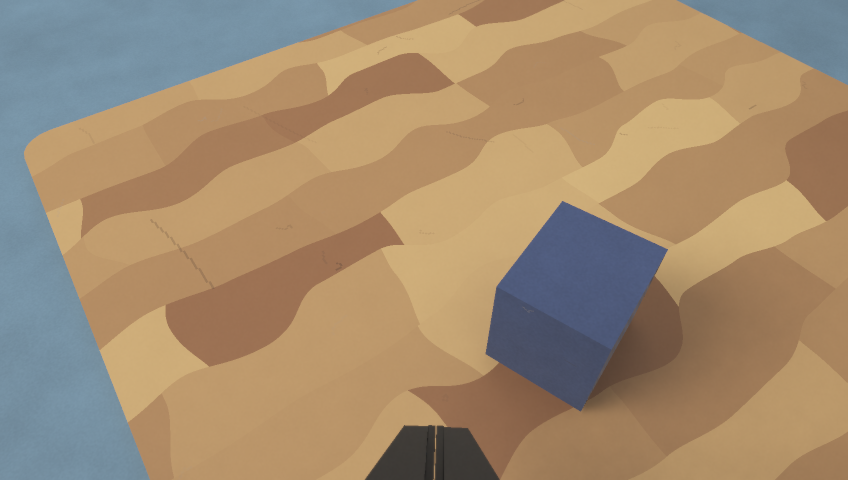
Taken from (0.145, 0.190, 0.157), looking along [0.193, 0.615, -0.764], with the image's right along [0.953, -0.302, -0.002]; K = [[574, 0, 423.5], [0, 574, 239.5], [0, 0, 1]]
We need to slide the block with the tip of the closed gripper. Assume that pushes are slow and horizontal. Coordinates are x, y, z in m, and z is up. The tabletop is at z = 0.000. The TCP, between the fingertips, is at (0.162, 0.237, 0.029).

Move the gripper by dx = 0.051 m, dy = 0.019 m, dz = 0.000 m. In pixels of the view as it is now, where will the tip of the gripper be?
(596, 310)

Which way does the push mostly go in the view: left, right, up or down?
right

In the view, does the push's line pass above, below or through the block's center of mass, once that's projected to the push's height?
Below it

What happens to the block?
It slides, and turns counterclockwise by about 30° (seen from above).
